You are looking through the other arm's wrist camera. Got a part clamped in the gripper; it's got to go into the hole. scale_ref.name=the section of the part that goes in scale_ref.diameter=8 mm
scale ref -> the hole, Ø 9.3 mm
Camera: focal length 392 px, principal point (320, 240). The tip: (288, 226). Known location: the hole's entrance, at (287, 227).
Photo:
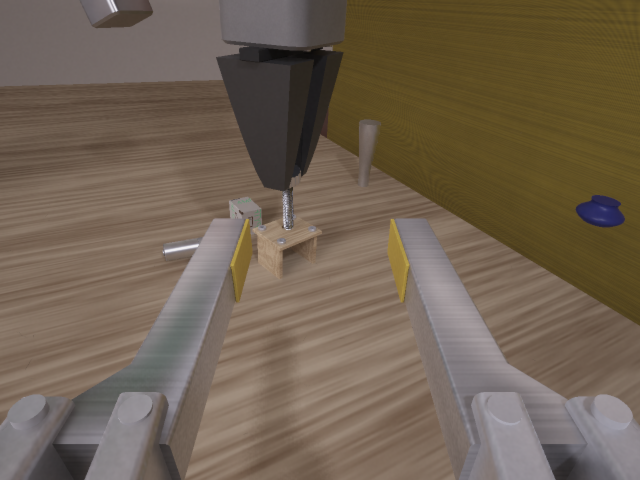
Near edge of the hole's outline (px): (287, 230)
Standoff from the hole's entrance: 0.0019 m
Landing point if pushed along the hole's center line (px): (288, 228)
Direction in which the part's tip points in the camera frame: [-0.04, 0.71, 0.71]
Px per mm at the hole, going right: 1.3

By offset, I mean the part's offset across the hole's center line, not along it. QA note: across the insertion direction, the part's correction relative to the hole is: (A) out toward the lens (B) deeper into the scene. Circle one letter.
B

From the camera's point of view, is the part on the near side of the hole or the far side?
The near side.
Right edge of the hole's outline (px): (293, 227)

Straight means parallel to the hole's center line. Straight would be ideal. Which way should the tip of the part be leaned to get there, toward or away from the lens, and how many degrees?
Toward the lens, 14°

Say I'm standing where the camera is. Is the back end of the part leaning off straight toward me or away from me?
Toward
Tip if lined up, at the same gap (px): (287, 224)

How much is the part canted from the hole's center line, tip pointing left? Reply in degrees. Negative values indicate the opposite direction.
-2
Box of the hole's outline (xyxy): [281, 224, 293, 230]
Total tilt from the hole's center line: 14°
